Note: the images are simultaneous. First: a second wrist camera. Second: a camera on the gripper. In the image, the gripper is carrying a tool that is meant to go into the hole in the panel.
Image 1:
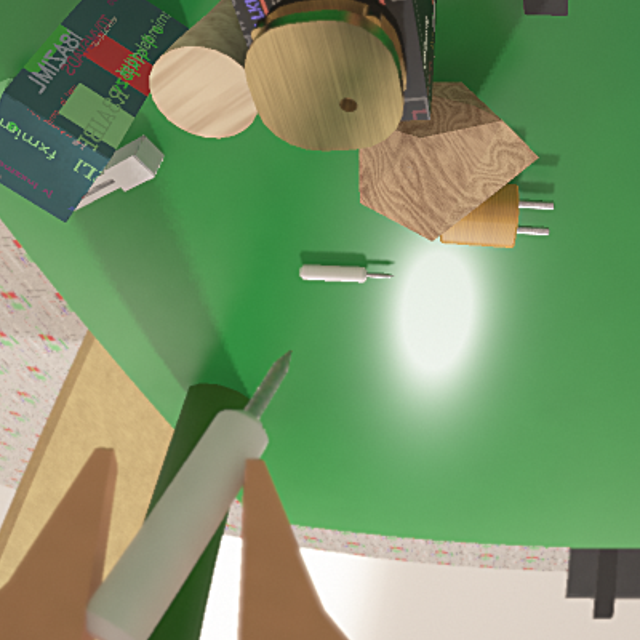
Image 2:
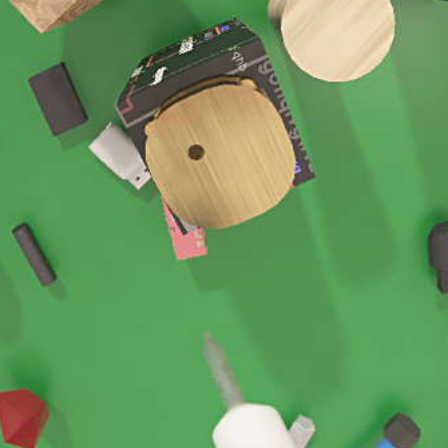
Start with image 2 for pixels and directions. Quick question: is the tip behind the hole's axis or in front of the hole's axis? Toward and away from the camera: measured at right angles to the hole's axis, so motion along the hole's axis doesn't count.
behind
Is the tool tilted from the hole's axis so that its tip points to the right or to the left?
left
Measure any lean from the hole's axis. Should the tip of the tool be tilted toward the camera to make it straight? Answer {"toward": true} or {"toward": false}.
{"toward": false}
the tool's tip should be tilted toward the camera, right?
no
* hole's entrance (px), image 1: [348, 105]
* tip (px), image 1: [290, 350]
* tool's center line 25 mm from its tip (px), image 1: [225, 457]
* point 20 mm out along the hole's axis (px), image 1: [336, 154]
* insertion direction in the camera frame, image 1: [0.27, -0.76, 0.59]
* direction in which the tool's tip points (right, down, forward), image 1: [0.47, -0.58, 0.66]
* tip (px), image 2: [204, 330]
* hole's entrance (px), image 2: [196, 152]
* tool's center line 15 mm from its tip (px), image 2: [235, 404]
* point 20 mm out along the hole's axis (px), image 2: [197, 177]
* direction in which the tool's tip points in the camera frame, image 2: [-0.42, -0.57, 0.70]
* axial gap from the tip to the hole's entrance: 77.2 mm
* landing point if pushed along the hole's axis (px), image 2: [195, 164]
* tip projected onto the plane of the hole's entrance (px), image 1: [352, 94]
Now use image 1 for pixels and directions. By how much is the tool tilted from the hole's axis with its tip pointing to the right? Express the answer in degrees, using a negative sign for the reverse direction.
13
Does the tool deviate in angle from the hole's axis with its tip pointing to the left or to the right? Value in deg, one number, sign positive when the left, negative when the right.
-13
